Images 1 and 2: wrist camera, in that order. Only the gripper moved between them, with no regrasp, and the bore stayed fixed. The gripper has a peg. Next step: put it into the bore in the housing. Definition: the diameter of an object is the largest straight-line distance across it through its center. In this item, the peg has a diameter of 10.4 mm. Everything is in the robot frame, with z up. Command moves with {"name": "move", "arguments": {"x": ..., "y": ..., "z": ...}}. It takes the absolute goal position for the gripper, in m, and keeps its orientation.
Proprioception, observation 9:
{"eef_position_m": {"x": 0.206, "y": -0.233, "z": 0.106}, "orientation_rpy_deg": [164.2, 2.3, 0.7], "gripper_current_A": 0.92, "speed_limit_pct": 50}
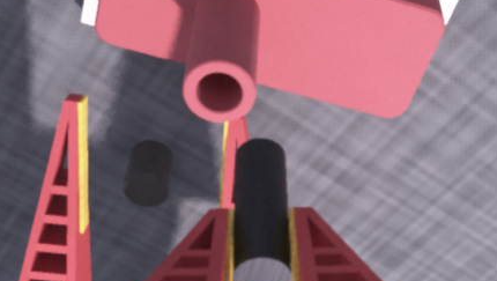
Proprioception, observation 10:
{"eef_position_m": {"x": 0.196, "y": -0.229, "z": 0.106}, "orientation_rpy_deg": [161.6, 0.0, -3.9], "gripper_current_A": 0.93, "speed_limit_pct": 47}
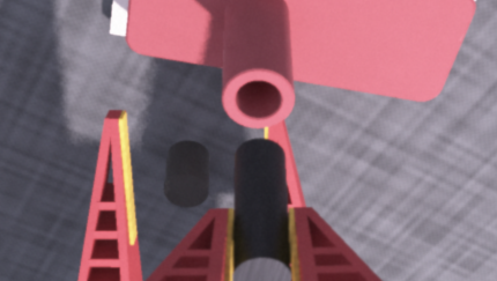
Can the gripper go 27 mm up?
{"name": "move", "arguments": {"x": 0.196, "y": -0.229, "z": 0.133}}
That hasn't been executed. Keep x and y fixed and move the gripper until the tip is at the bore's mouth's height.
{"name": "move", "arguments": {"x": 0.196, "y": -0.229, "z": 0.076}}
